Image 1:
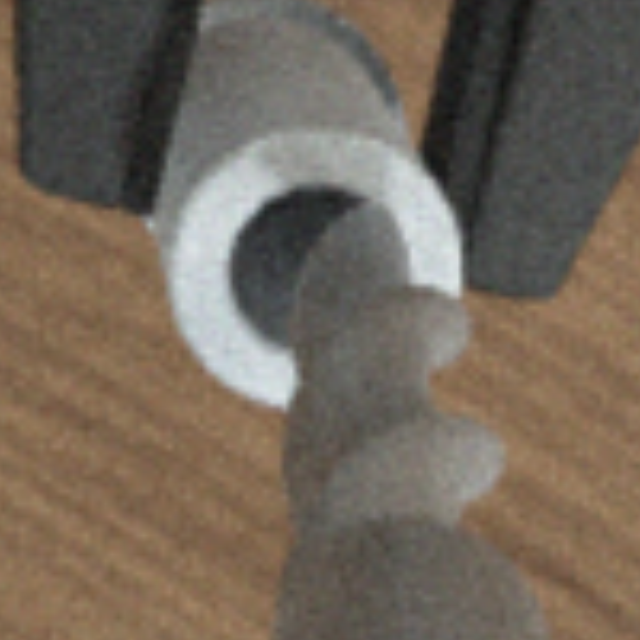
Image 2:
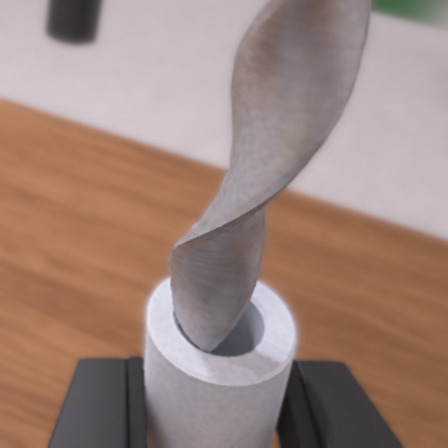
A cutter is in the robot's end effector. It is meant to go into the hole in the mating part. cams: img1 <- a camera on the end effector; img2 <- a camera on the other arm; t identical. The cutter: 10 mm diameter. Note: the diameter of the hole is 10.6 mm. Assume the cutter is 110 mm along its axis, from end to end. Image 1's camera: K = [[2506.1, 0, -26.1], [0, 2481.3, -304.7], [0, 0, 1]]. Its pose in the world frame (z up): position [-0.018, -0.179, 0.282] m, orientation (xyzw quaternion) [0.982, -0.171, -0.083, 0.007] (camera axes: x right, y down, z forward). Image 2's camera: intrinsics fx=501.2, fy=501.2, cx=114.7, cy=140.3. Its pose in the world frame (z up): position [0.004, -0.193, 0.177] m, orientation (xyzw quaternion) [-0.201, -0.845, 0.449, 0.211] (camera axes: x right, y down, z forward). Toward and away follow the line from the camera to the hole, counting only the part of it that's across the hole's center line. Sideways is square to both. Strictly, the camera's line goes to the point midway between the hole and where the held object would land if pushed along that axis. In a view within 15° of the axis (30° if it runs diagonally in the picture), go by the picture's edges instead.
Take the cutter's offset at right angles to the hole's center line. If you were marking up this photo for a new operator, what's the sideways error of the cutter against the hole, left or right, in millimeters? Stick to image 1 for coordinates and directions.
Right, 3.0 mm
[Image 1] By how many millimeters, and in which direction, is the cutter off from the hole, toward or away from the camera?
1.6 mm away from the camera
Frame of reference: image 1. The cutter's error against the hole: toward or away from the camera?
Away
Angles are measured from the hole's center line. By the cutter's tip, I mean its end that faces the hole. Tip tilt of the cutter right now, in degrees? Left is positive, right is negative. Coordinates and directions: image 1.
-5°
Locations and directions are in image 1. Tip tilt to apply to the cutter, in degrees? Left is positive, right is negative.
+5°
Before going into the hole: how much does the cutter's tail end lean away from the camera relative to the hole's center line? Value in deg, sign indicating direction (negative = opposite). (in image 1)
-10
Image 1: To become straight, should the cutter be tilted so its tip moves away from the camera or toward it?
It should be tilted so its tip moves toward the camera.
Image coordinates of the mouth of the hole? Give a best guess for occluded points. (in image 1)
x=316, y=272
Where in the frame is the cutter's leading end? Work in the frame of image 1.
x=374, y=282
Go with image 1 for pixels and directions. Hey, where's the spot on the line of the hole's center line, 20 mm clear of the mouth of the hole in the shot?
x=369, y=402
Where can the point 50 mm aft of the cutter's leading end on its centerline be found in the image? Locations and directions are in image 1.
x=400, y=551
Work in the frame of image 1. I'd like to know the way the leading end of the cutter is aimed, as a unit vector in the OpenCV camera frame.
[0.14, 0.01, 0.99]
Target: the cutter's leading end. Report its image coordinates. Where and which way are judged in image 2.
x=193, y=314
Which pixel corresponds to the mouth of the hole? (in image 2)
x=220, y=316
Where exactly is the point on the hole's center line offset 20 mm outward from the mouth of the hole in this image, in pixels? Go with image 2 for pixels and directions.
x=240, y=178
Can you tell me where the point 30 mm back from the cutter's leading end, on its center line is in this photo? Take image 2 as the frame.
x=281, y=98
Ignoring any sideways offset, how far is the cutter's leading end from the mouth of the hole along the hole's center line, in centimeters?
0.09 cm
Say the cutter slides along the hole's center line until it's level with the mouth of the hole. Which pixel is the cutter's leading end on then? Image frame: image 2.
x=192, y=319
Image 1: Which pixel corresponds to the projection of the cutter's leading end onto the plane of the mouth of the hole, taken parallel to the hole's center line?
x=372, y=276
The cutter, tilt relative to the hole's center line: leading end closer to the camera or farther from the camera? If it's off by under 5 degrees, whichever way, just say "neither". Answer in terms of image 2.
neither
